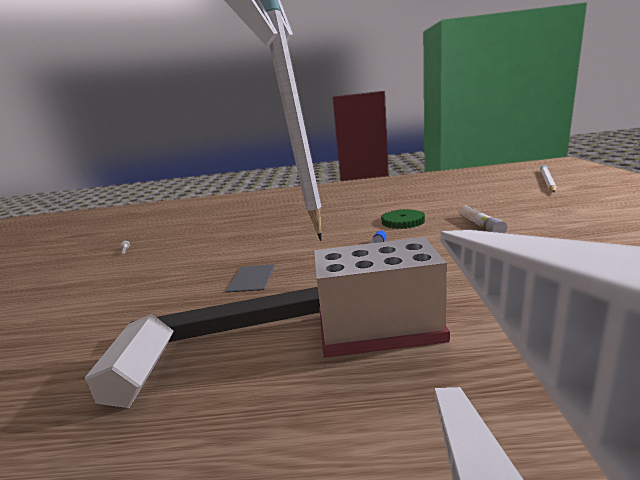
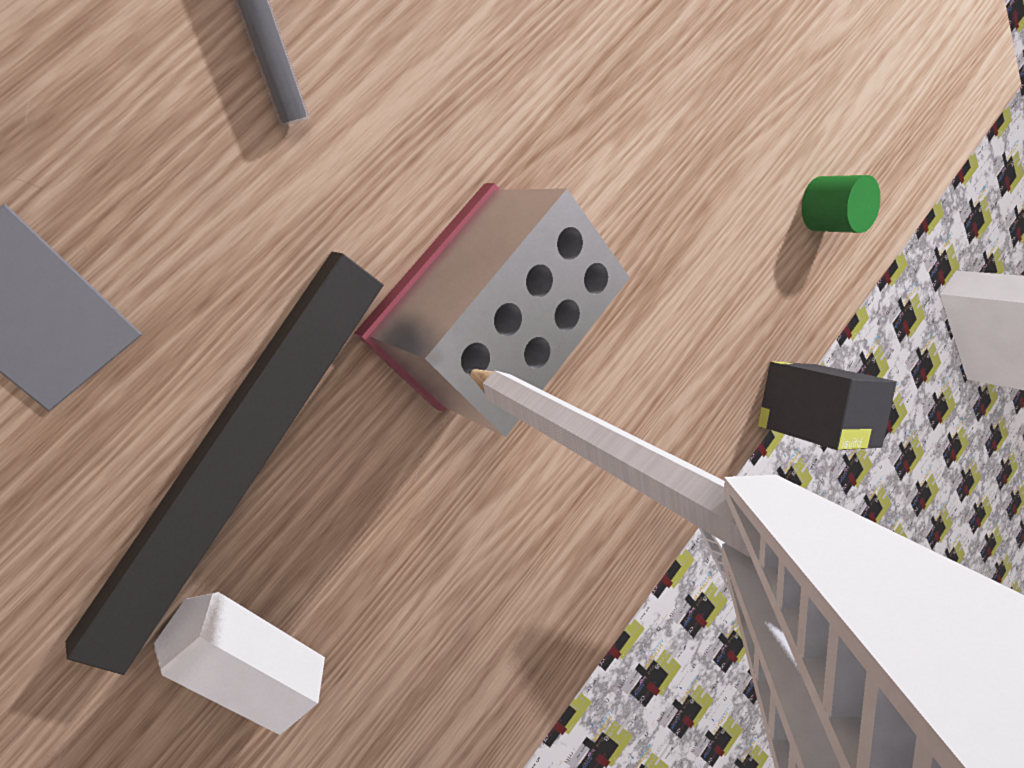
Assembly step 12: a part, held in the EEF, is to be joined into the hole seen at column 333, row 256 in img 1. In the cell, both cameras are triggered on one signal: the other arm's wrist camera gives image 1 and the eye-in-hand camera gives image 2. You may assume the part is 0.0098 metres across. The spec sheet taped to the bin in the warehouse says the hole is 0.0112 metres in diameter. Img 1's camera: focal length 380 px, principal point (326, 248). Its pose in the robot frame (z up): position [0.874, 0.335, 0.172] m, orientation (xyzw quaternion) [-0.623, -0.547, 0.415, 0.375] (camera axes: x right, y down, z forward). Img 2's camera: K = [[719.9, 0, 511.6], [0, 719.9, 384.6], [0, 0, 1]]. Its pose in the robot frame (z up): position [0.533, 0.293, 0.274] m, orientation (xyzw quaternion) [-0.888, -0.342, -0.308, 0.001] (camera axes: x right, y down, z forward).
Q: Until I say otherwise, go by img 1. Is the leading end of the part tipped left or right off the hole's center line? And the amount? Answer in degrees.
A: 5 degrees right
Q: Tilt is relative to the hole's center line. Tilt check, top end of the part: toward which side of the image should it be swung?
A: Right
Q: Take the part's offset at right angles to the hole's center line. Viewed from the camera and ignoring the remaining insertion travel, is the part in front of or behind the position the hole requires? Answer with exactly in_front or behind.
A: behind
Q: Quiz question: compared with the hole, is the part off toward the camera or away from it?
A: Away from it
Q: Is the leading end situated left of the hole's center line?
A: Yes
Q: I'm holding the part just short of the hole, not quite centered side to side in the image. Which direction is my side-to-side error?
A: Leftward.
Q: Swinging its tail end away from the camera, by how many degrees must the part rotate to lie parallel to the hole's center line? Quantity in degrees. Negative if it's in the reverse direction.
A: -4
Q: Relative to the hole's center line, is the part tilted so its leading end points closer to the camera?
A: Yes
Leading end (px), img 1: (320, 240)
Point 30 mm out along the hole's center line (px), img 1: (328, 211)
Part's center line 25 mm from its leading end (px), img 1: (312, 203)
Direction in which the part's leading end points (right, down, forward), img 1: [0.20, 0.93, 0.31]
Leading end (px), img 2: (467, 370)
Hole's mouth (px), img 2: (475, 359)
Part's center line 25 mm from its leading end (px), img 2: (503, 389)
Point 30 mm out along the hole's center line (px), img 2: (527, 377)
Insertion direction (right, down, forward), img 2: [-0.55, -0.21, 0.81]
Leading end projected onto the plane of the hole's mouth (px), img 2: (452, 364)
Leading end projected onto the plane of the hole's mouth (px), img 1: (322, 254)
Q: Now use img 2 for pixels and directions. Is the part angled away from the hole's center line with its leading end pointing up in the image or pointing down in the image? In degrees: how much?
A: 3 degrees up
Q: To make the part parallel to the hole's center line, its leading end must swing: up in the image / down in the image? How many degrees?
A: 3 degrees down
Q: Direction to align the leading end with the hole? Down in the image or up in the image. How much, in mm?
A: 4 mm up
